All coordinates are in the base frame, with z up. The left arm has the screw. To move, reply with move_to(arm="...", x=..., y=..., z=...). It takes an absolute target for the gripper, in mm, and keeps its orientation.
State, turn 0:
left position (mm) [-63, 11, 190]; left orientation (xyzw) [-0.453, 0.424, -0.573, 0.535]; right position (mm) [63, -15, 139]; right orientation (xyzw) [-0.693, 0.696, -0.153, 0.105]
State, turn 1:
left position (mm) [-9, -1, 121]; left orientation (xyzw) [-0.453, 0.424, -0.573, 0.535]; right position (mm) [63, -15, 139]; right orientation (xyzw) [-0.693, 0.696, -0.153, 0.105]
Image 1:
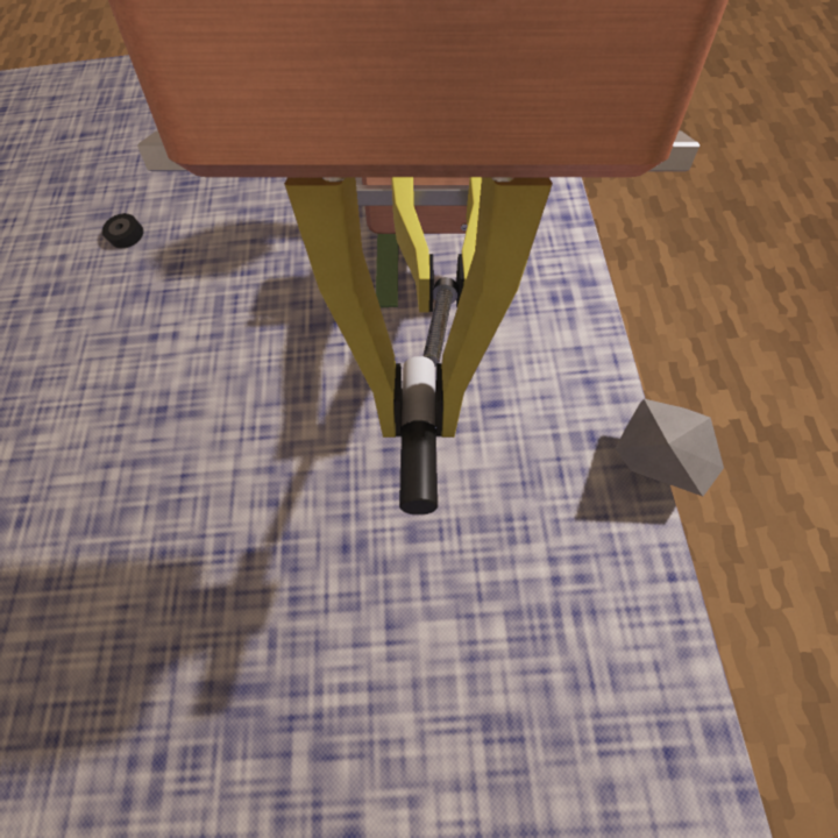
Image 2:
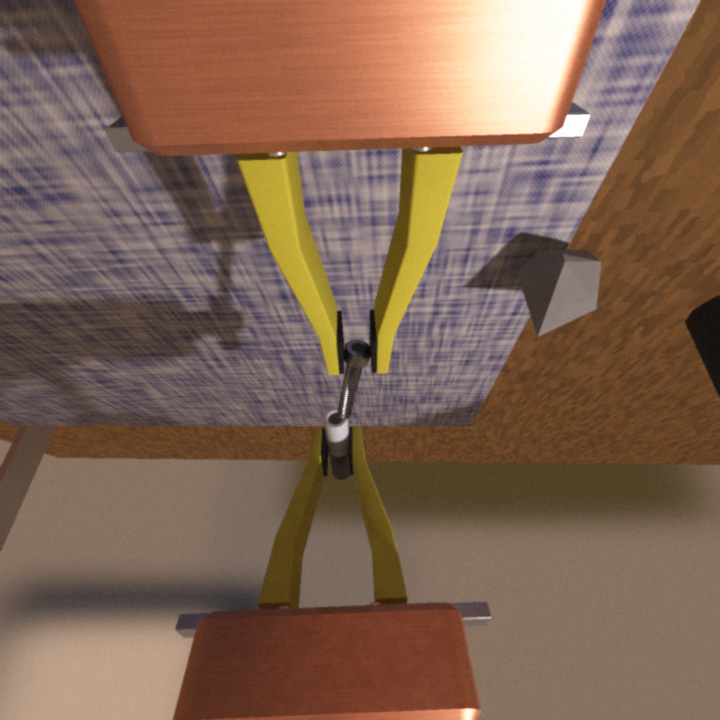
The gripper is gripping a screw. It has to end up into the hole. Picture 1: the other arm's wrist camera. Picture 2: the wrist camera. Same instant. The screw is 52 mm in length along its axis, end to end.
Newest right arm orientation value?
[-0.693, 0.696, -0.153, 0.105]
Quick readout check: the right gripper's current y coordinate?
-15 mm
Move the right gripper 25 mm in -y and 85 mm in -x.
move_to(arm="right", x=-22, y=-40, z=139)
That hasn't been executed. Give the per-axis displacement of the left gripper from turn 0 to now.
[54, -12, -69]
